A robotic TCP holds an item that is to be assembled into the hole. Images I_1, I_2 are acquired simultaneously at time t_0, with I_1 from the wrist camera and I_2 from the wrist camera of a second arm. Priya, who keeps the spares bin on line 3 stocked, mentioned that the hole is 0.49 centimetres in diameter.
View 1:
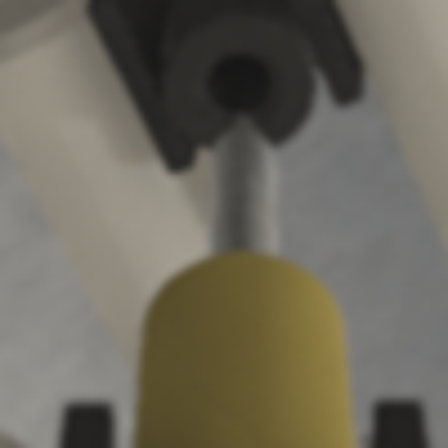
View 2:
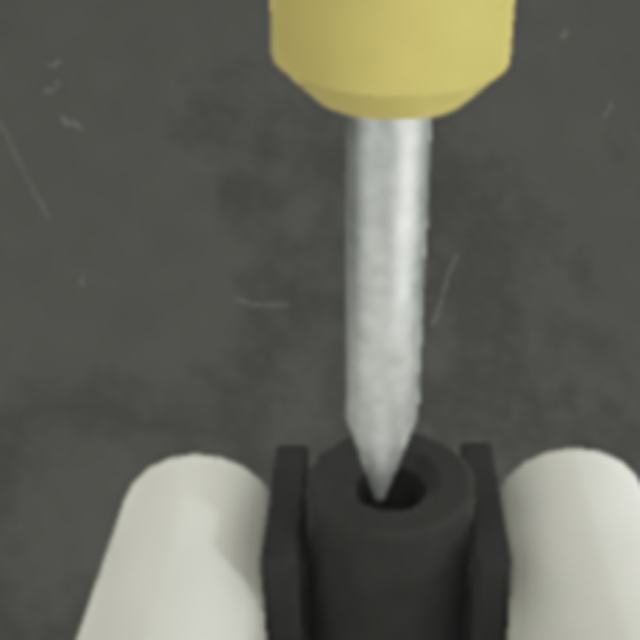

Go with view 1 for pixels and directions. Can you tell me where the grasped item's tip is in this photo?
(241, 118)

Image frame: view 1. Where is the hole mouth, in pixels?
(239, 89)

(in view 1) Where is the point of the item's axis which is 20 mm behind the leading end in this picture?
(242, 255)

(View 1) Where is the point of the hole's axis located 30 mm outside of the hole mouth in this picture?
(240, 306)

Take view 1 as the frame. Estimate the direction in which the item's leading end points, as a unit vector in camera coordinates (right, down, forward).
[-0.02, -0.53, 0.85]

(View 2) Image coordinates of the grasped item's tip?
(379, 496)

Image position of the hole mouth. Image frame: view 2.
(391, 477)

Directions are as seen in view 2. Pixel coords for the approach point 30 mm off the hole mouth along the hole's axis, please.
(405, 42)

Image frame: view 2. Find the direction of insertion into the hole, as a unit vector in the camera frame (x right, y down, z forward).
[-0.03, 0.83, 0.56]

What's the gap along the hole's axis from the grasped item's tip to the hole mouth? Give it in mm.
0.2 mm

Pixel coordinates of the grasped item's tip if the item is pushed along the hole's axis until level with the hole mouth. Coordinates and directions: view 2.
(379, 498)

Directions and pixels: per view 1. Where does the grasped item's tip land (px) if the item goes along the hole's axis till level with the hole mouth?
(241, 117)

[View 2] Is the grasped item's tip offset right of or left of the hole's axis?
Left

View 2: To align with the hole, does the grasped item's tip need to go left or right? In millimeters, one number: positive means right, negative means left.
0.7

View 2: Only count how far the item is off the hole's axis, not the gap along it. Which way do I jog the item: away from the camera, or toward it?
away

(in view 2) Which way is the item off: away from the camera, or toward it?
toward

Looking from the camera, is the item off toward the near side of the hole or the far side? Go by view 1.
Far side

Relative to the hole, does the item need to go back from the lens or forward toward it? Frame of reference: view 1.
Forward toward the lens, 2.2 mm.
